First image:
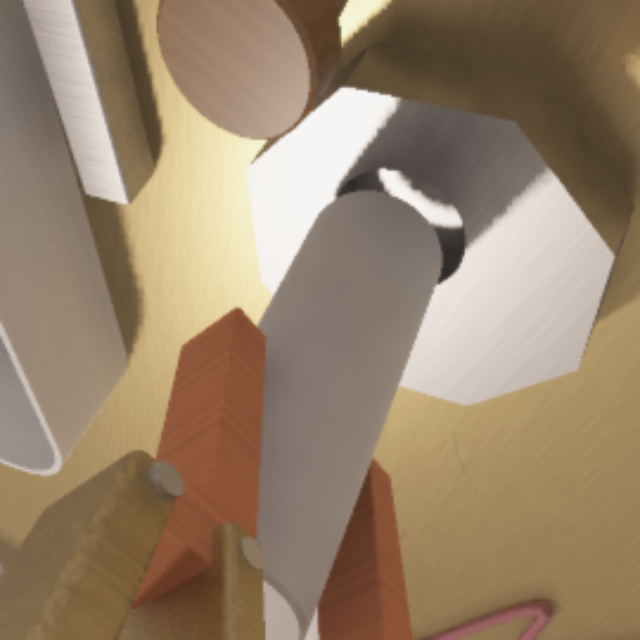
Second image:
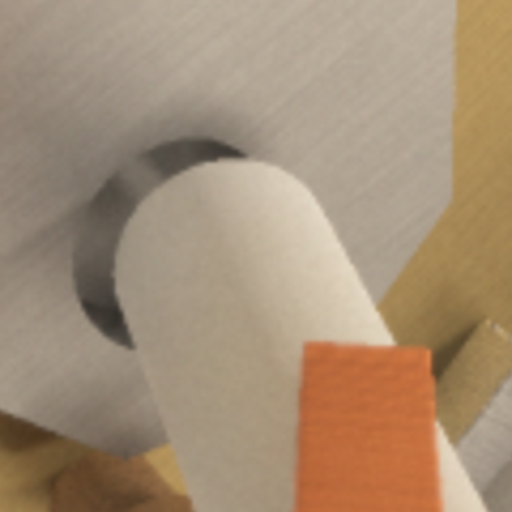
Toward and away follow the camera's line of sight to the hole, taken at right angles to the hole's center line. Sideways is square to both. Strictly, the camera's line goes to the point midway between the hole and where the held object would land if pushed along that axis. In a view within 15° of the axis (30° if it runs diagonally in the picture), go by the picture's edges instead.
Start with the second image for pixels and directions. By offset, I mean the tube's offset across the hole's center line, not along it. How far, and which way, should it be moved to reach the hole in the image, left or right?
3.3 mm left

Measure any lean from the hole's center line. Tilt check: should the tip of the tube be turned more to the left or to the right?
left

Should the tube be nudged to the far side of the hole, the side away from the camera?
No

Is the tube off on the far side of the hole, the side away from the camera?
Yes

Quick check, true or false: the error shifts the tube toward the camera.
False
